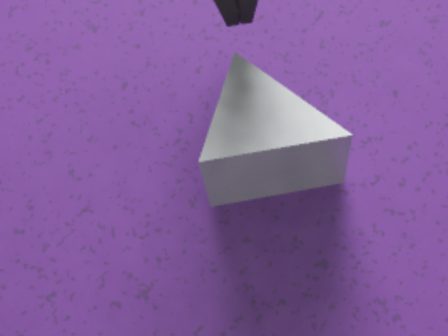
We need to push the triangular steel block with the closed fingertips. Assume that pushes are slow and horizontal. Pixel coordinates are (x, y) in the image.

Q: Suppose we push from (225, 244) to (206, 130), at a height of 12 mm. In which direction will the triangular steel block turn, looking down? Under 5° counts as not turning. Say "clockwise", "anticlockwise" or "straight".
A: clockwise
